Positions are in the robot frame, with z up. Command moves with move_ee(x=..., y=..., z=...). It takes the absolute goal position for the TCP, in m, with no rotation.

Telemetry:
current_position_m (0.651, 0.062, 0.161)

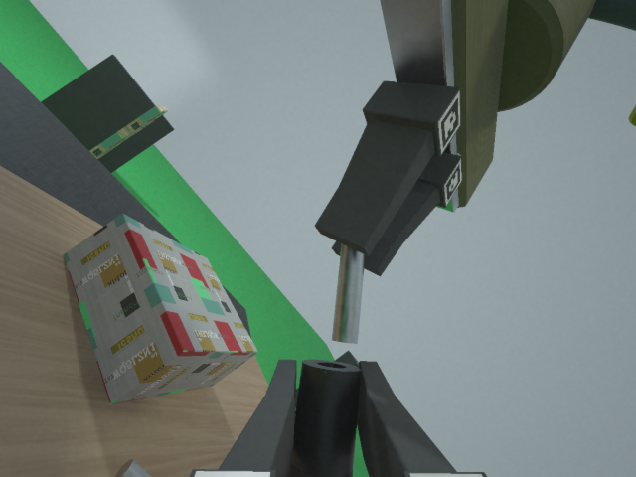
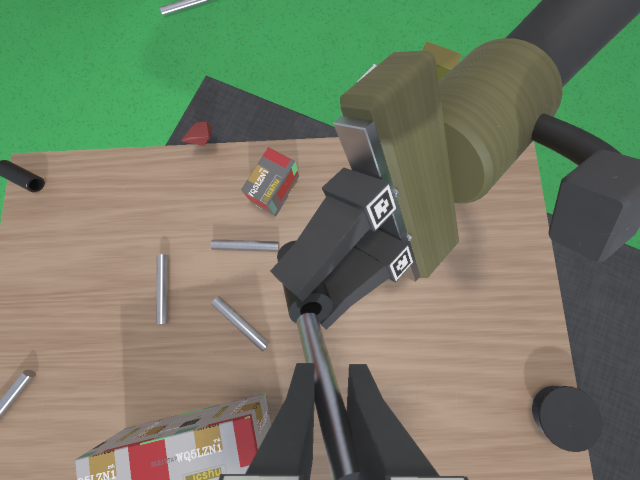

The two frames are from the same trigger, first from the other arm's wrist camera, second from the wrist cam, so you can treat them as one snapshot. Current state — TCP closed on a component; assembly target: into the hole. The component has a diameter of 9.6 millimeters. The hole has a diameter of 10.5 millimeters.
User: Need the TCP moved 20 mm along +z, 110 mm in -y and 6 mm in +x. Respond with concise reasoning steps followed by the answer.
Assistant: Now at (0.651, 0.062, 0.161)
Move by (0.006, -0.110, 0.020)
x: 0.651 + 0.006 = 0.657
y: 0.062 - 0.110 = -0.048
z: 0.161 + 0.020 = 0.181
Final answer: move_ee(x=0.657, y=-0.048, z=0.181)
